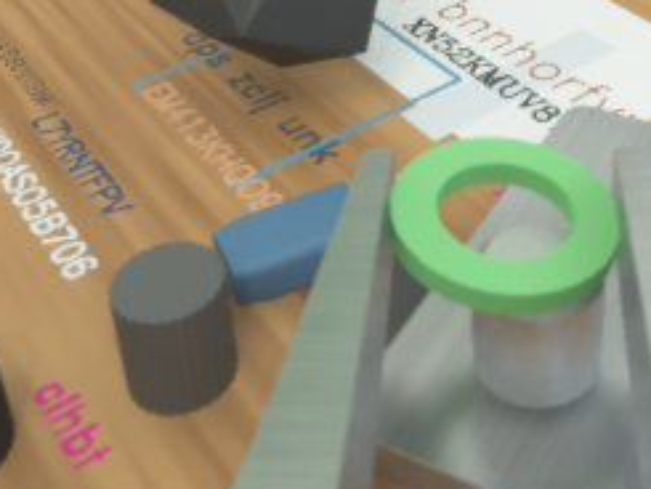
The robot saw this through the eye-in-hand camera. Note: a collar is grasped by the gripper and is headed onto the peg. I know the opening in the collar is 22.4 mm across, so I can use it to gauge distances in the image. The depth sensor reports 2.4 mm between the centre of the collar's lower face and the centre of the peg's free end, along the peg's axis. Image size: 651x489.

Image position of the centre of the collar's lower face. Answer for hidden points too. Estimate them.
(502, 229)
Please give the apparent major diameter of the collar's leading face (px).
229
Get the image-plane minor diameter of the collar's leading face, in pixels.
157
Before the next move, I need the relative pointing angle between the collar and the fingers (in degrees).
90
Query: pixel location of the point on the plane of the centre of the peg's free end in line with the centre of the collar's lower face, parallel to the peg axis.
(502, 240)
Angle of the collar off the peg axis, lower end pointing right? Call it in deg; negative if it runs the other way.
-7
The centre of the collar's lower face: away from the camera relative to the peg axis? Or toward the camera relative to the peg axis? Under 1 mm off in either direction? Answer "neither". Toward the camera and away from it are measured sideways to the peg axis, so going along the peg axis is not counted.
Away
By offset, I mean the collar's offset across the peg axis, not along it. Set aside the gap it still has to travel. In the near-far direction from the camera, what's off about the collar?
It's too far from the camera.
